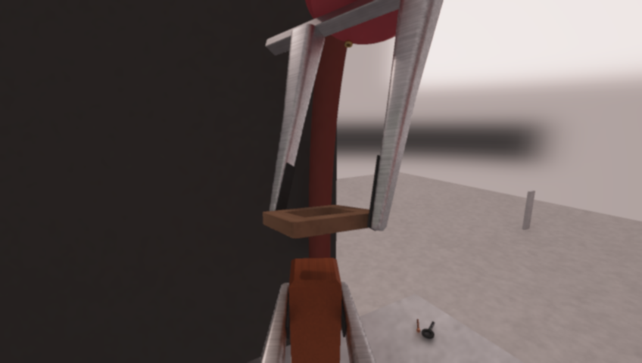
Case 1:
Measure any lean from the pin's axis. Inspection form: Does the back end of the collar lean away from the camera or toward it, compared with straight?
The back end leans 13.8° away from the camera.

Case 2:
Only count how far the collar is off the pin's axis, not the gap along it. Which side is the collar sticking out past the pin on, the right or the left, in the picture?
right

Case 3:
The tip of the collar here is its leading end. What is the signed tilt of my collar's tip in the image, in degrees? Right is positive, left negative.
2.7°

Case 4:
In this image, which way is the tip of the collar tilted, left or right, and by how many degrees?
Right, 2.7 degrees

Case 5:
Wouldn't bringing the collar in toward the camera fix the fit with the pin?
No

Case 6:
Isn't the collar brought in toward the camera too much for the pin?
Yes

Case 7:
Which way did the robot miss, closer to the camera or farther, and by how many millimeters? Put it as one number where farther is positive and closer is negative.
-3.6 mm
